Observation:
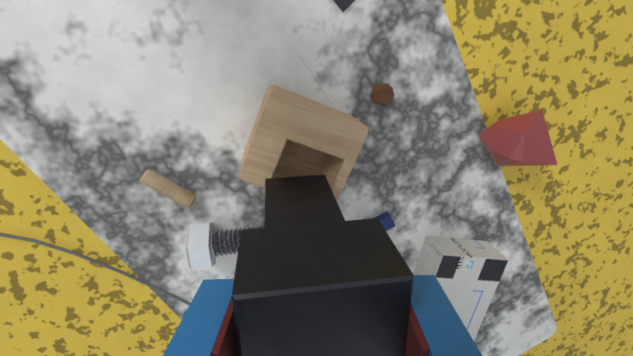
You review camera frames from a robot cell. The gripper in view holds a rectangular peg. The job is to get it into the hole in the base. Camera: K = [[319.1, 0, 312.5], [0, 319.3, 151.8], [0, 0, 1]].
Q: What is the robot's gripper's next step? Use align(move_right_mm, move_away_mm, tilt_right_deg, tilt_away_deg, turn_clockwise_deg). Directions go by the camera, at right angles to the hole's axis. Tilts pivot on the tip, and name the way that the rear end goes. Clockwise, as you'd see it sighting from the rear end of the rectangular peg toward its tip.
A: align(13.2, -10.1, 2, 0, 24)
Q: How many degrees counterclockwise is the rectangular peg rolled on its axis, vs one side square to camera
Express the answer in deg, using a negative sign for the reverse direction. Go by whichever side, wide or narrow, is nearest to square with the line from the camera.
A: -8
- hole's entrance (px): [308, 170]
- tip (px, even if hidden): [296, 193]
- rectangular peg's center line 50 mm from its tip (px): [304, 236]
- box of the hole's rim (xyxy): [271, 140, 344, 197]
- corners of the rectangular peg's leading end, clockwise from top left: [267, 179], [322, 175], [323, 207], [269, 211]
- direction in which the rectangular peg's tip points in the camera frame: [-0.13, -0.31, 0.94]
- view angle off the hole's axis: 23°
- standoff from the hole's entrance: 7 mm
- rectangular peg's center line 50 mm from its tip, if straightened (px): [307, 235]
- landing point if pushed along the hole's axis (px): [294, 189]
